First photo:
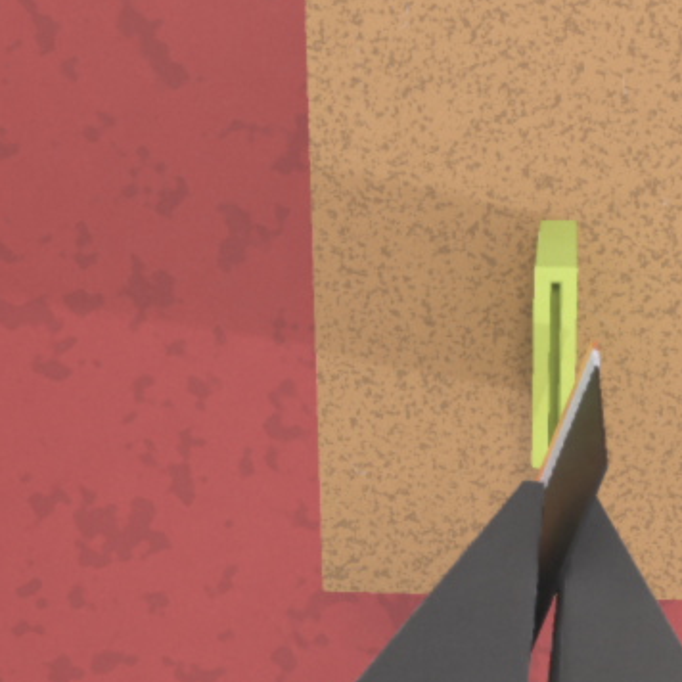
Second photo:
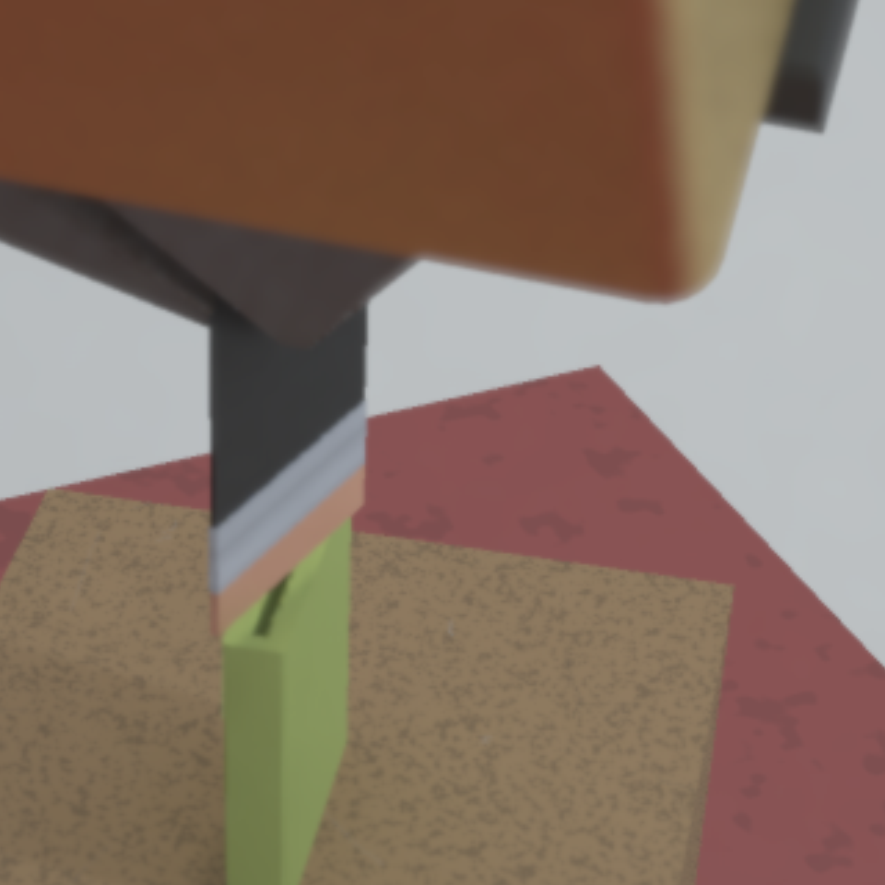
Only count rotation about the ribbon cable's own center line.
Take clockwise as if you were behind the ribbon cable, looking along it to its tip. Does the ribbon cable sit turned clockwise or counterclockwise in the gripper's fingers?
Clockwise
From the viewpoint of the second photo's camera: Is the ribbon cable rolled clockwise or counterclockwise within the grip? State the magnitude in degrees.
Clockwise, 13°
